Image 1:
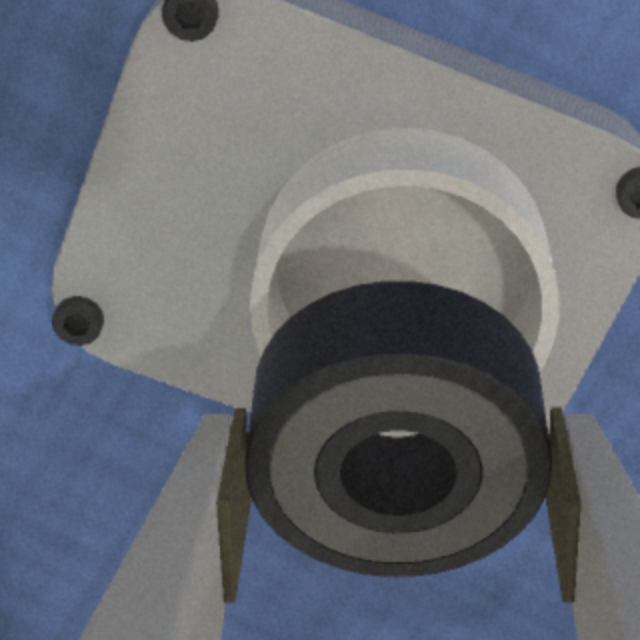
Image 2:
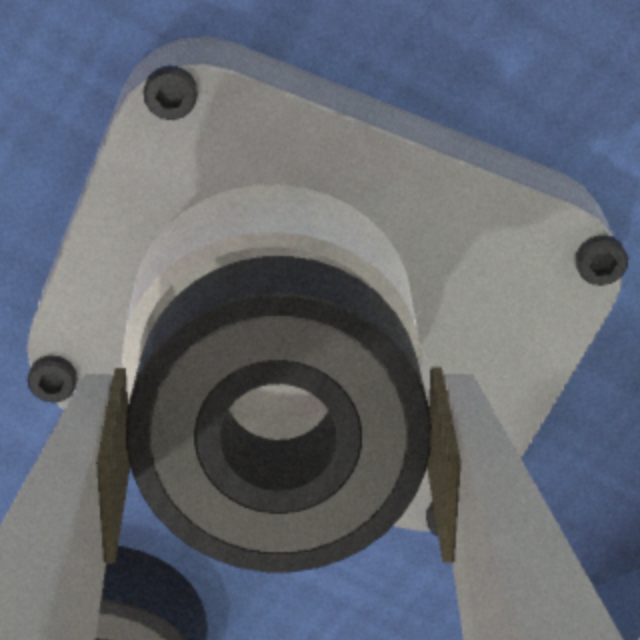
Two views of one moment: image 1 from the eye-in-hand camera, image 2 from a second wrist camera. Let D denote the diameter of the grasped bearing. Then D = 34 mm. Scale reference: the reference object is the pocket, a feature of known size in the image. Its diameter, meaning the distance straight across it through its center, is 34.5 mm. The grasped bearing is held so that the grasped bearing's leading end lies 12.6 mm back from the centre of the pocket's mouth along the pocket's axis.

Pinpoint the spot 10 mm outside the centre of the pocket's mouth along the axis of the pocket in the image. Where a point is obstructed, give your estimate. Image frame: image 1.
[405, 352]

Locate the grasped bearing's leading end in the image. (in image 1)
[397, 396]

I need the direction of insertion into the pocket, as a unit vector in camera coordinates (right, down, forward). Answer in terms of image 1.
[0.01, -0.43, 0.90]

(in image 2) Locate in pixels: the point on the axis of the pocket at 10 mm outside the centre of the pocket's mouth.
[271, 408]

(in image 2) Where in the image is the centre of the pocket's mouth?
[271, 365]

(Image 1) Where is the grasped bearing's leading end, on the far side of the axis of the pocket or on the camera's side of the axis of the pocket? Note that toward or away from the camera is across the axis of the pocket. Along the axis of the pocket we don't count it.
far side

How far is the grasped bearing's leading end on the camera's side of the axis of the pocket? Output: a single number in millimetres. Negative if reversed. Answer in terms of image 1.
-4.4

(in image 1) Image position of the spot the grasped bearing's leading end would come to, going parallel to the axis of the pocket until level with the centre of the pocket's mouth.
[397, 343]

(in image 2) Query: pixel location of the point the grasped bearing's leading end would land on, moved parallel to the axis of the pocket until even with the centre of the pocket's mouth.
[278, 336]

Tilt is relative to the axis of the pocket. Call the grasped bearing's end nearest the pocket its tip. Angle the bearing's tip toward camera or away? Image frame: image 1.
away

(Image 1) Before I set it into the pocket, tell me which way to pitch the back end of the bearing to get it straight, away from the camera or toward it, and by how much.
Toward the camera by 9°

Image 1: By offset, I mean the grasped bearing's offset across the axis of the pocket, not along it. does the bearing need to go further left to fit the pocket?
no

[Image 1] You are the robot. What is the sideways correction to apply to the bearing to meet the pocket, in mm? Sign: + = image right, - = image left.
+0.9 mm

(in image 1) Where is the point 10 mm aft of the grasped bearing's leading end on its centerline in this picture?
[398, 455]

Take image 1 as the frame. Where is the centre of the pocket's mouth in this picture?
[404, 312]

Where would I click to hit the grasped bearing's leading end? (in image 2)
[278, 390]

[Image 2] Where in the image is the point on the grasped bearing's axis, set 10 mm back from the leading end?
[278, 426]
